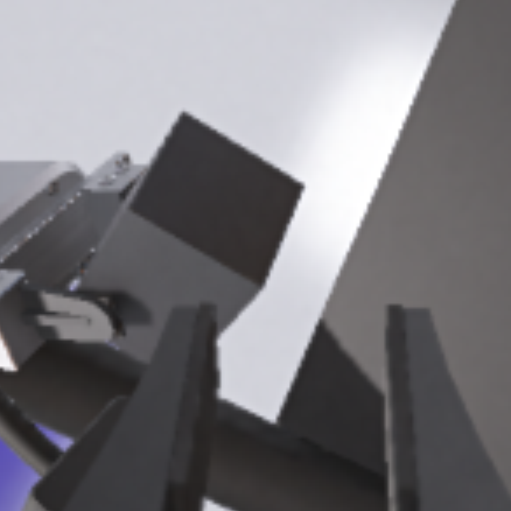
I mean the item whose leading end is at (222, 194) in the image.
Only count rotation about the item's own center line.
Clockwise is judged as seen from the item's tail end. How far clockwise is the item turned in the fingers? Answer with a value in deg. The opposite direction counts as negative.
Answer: 15

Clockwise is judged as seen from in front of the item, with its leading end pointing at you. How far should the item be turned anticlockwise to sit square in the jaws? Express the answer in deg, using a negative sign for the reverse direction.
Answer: -15

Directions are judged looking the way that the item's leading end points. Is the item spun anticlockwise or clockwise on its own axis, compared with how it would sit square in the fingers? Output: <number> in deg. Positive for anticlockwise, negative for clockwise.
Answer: -15

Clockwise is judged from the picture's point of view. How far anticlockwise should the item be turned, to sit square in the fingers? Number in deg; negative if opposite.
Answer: -15
